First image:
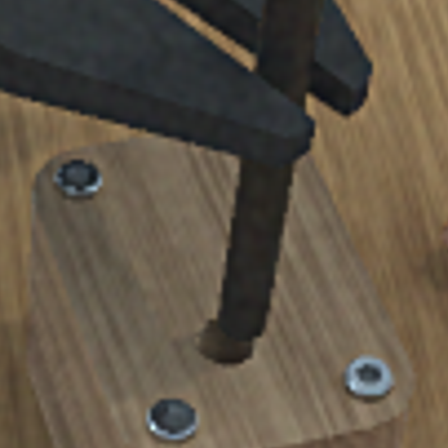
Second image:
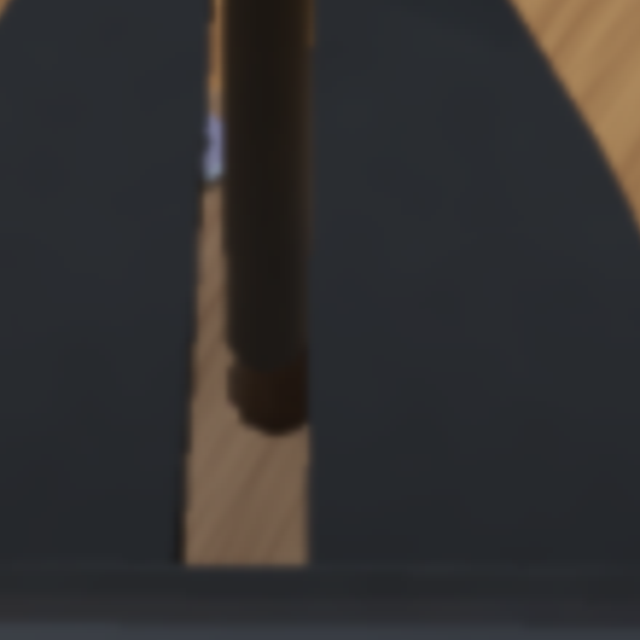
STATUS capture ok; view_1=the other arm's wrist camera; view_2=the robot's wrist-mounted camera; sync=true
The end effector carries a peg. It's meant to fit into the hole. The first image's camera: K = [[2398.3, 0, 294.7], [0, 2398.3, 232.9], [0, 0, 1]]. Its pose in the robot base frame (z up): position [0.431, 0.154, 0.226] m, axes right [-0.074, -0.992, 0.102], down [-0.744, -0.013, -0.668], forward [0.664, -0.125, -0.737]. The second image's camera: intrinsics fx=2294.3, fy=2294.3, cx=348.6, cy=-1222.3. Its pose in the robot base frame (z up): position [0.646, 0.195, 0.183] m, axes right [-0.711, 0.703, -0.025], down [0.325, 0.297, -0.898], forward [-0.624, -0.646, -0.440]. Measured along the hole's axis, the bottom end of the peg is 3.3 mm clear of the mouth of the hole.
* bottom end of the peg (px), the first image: (241,322)
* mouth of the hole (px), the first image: (227,341)
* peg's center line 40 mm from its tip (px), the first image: (283,66)
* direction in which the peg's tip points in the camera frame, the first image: [-0.11, 0.62, 0.78]
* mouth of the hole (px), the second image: (279,379)
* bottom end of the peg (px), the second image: (266,330)
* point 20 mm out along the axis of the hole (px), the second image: (265,179)
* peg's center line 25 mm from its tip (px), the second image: (266,50)
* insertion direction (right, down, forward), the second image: [0.03, 0.90, 0.44]
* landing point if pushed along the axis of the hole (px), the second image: (268,362)
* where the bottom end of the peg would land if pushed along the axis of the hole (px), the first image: (239,342)

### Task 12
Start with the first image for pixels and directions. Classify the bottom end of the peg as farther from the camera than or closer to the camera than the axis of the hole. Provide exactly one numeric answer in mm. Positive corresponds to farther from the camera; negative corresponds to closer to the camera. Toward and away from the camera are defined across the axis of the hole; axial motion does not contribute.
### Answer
0.0

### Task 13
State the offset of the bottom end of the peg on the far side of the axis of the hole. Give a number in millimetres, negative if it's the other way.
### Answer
0.0

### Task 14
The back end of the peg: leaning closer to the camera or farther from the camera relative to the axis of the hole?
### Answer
closer

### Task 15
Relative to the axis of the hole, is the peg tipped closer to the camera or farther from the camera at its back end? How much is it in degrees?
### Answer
closer, 4°

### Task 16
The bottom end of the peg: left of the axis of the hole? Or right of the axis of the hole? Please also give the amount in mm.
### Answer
right, 1.3 mm

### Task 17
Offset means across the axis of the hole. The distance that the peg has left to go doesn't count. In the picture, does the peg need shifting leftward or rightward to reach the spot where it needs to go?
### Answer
It needs shifting leftward.

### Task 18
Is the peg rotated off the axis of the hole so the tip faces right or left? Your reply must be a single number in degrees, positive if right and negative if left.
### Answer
-1

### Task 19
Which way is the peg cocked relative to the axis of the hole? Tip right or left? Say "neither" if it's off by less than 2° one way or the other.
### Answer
neither

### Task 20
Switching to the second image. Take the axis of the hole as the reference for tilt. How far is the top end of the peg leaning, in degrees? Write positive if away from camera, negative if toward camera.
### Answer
+3°

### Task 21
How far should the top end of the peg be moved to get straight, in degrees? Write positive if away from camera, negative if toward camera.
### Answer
-3°
